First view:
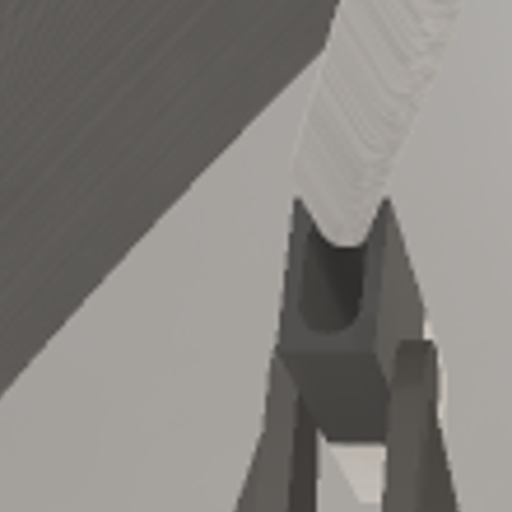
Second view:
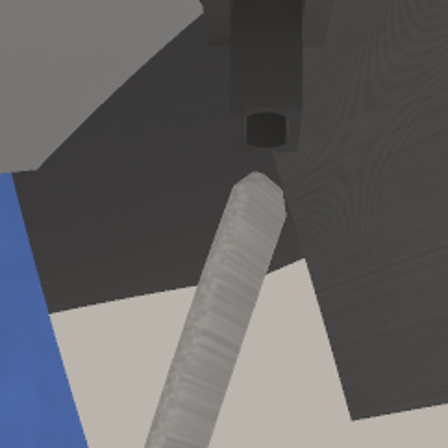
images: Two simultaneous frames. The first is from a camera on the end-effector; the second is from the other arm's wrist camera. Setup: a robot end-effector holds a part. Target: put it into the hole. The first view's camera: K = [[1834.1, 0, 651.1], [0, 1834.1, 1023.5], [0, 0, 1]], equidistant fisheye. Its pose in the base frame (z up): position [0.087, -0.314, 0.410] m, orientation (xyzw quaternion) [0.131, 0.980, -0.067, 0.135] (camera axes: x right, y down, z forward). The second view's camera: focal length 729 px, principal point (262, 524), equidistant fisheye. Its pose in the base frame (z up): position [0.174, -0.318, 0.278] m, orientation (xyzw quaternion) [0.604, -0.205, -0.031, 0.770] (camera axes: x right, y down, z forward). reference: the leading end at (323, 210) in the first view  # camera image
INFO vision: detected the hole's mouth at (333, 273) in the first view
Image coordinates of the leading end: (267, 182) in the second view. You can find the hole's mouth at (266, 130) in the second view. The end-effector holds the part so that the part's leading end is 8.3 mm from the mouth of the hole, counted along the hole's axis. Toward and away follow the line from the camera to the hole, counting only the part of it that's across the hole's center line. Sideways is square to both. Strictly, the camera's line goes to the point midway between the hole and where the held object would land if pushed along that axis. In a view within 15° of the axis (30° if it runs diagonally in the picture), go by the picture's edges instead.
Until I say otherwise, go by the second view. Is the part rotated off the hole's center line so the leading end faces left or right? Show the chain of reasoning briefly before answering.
Leading end at (267, 182)
30 mm back along its center line: (213, 337)
If it were straight, that would be at (266, 345)
The difference has a component of 53.2 px left
At about 5.79 px/mm, that's 53.2 / 5.79 = 9.2 mm
Its back end leans asin(9.2 / 30) = 18° that way, so its leading end points right
Answer: Right
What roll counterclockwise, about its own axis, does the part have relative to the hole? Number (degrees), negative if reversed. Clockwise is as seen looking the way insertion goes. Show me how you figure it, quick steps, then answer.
Across its leading end, its midline runs from (260, 182) to (273, 182)
Matched to the hole, that would run from (259, 179) to (275, 184)
So it's rolled about 35° counterclockwise
Answer: 35
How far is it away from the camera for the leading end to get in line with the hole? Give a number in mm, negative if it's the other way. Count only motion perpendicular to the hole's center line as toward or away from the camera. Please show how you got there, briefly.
The second view: leading end at (267, 182), hole at (266, 130)
The first view: leading end at (323, 210), hole at (333, 273)
Let g be the gap along the axis, d the offset away from the second view's camera, and s the offset to the right in the second view
s ≈ 0.2 mm
In the second view it looks 9.4 mm out along the axis: 0.92 g + 0.4 d = 9.4
In the first view it looks 7.3 mm out along the axis: 0.44 g + 0.81 d + 0.39 s = 7.3
Solving: g = 8.3 mm, d = 4.4 mm
Answer: -4.4
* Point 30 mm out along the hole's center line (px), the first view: (285, 160)
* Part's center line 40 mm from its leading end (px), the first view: (381, 55)
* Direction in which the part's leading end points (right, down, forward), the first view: [-0.30, -0.04, 0.95]
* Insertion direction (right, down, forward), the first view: [0.00, 0.01, 1.00]
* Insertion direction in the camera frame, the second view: [0.01, -0.99, -0.12]
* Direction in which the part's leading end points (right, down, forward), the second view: [0.31, -0.95, -0.09]
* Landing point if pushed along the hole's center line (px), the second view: (267, 140)
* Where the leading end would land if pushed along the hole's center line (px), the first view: (335, 240)
